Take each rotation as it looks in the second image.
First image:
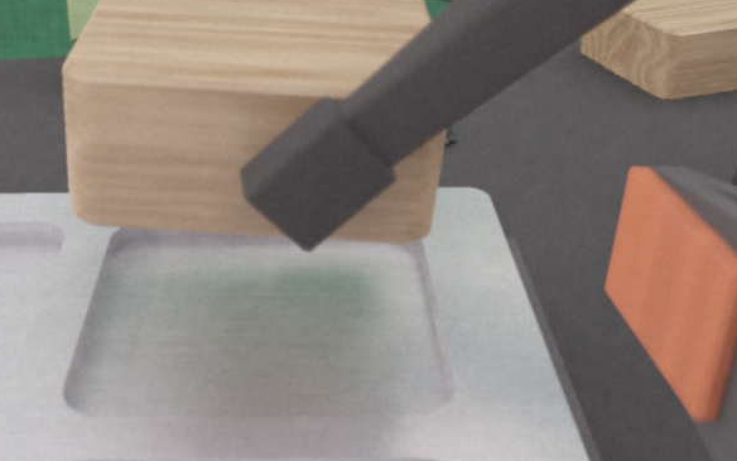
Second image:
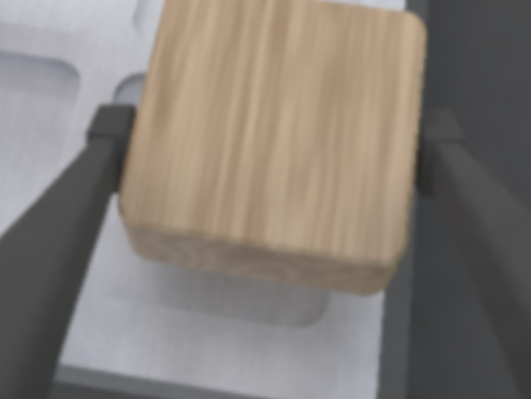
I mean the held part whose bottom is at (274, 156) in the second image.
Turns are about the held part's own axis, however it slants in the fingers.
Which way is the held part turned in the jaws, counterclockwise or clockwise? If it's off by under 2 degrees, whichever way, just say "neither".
Clockwise

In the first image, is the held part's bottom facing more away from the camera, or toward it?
Away

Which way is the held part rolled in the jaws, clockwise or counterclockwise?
Clockwise
